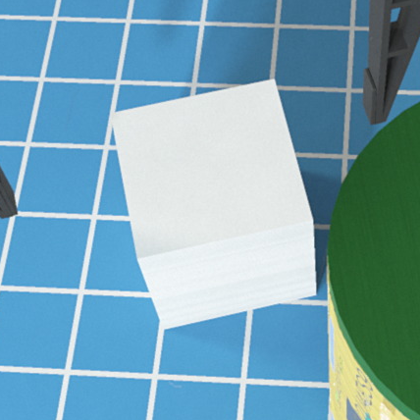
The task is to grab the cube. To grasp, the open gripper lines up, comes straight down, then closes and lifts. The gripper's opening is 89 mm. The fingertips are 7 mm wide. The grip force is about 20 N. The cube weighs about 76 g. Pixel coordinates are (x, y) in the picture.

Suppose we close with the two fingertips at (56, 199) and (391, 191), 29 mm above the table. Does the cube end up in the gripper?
Yes.
